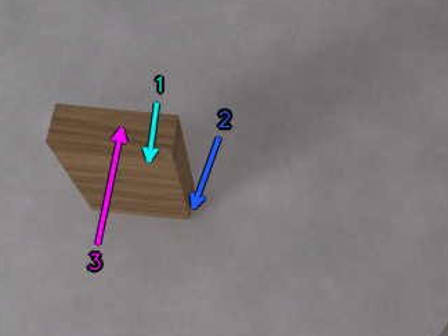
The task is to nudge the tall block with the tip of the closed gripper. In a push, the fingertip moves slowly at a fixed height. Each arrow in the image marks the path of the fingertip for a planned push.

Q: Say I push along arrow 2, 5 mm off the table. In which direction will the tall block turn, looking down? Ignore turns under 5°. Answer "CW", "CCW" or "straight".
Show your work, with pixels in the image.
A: The push goes from [218, 138] to [193, 206].
In the image, it goes mostly down.
The center of mass is at [130, 168]. Projected to the push's height, it's at [143, 197].
The push's line passes right of the center of mass.
Pushing down, right of the center of mass, turns it clockwise.
Answer: CW
